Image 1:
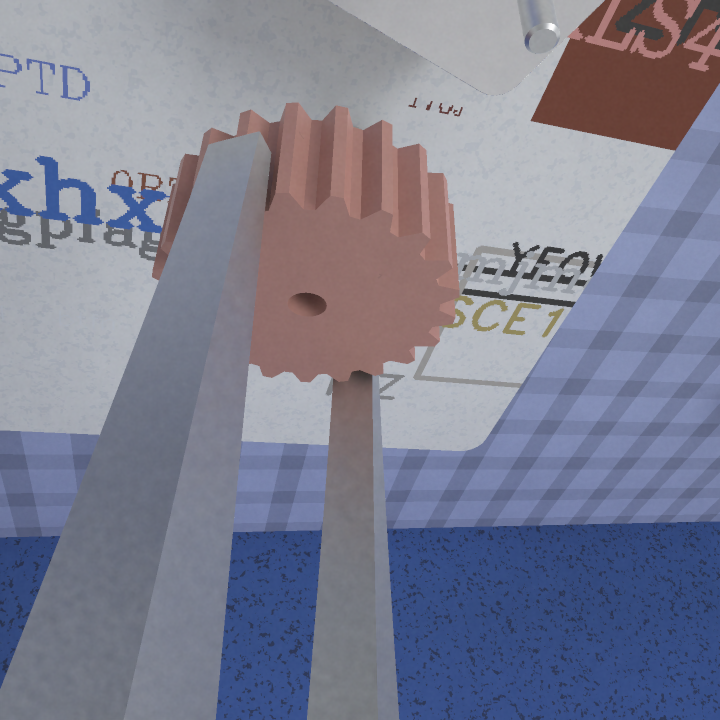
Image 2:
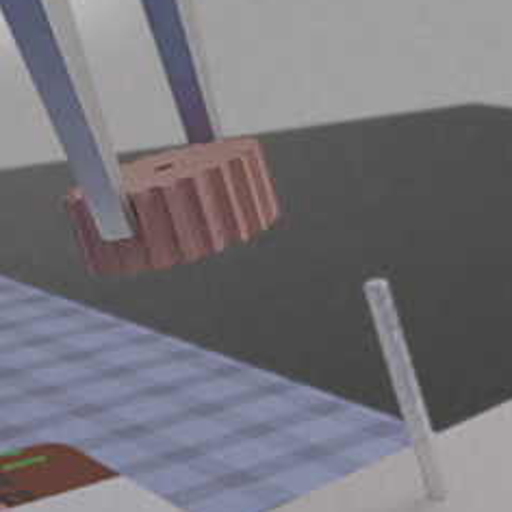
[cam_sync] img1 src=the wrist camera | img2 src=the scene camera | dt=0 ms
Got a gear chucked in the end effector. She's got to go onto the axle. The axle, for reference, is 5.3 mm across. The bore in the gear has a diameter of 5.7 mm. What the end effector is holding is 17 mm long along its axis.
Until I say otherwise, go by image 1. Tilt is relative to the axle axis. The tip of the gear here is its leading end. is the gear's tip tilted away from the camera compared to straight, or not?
yes
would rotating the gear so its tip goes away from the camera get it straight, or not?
no
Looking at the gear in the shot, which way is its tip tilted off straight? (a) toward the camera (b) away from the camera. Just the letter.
b
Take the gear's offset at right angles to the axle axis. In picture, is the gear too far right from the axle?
No
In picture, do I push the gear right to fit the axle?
Yes
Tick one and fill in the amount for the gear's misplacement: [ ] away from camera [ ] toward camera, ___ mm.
Away from camera, 13 mm
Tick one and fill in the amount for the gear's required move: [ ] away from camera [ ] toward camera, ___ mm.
Toward camera, 13 mm
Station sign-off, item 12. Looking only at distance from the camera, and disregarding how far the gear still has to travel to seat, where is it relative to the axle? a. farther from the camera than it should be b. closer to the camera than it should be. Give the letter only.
a
